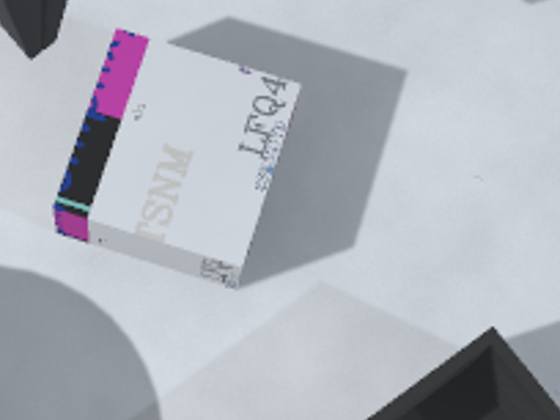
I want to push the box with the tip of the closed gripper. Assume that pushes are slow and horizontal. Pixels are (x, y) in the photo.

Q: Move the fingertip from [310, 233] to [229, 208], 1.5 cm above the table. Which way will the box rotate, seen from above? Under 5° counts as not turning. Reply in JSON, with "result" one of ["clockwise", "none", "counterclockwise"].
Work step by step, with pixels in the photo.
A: In the photo, it goes mostly left.
The center of mass is at [177, 160].
The push's line passes below the center of mass.
Pushing left, below the center of mass, turns it clockwise.
Answer: {"result": "clockwise"}
